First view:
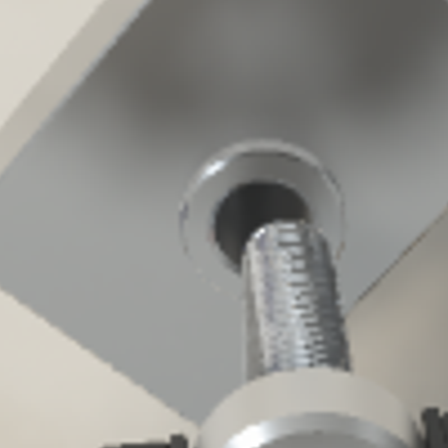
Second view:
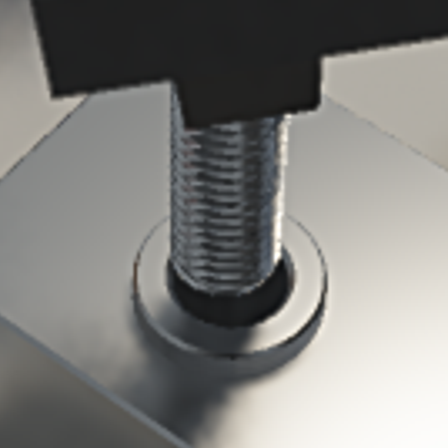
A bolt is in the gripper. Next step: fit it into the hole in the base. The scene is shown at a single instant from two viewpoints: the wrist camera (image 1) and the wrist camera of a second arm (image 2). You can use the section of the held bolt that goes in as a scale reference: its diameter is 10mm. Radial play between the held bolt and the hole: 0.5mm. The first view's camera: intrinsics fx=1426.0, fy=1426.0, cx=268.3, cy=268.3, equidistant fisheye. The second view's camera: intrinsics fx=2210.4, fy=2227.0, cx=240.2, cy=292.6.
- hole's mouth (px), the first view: [263, 229]
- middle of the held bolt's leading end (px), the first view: [287, 261]
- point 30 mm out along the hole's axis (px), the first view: [272, 361]
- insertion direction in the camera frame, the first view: [-0.03, -0.42, 0.91]
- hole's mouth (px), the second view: [230, 274]
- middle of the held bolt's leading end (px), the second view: [224, 253]
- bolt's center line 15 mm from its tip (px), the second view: [228, 148]
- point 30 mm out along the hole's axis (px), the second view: [239, 63]
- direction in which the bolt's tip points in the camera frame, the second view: [-0.03, 0.57, 0.82]
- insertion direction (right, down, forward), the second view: [-0.03, 0.57, 0.82]
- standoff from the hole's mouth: 6.8 mm
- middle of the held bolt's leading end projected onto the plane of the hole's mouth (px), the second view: [222, 295]
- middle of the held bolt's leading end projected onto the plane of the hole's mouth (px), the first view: [285, 236]
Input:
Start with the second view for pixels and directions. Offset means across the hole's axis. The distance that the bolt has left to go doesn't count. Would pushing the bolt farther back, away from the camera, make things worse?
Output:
No
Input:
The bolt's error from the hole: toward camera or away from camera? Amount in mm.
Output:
Toward camera, 2.4 mm.
